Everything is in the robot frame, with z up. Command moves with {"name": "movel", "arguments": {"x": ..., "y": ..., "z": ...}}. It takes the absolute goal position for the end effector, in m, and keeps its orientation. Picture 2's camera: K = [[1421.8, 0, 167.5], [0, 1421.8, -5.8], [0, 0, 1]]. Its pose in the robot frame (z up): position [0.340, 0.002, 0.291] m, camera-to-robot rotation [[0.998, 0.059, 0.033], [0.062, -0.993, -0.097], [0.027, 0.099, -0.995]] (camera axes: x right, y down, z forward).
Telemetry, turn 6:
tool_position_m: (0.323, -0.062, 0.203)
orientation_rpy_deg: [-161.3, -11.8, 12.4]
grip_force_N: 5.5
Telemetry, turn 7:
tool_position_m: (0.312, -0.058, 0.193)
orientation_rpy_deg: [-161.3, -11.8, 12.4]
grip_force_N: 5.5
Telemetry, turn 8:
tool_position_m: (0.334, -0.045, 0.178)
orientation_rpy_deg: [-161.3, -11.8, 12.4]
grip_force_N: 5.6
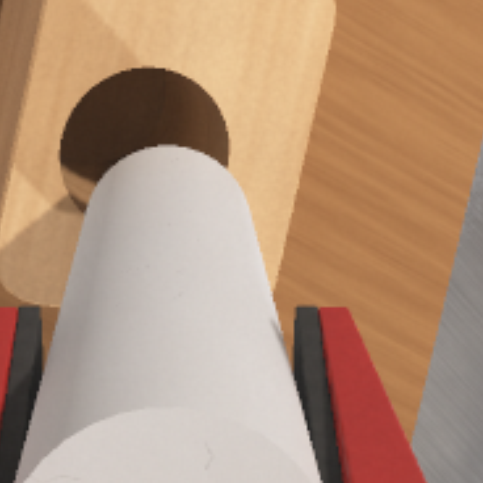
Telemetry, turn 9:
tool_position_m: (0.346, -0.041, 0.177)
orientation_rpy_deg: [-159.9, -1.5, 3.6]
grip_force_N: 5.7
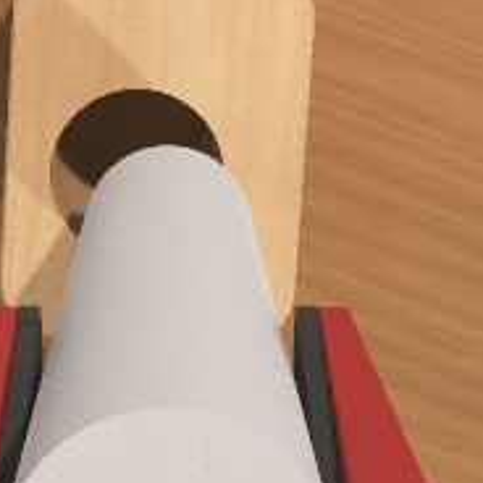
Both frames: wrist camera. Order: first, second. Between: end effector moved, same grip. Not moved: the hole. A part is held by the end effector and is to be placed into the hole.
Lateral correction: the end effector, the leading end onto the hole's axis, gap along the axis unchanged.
{"name": "movel", "arguments": {"x": 0.342, "y": -0.036, "z": 0.177}}

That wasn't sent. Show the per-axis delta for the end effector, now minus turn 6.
(0.023, 0.021, -0.026)
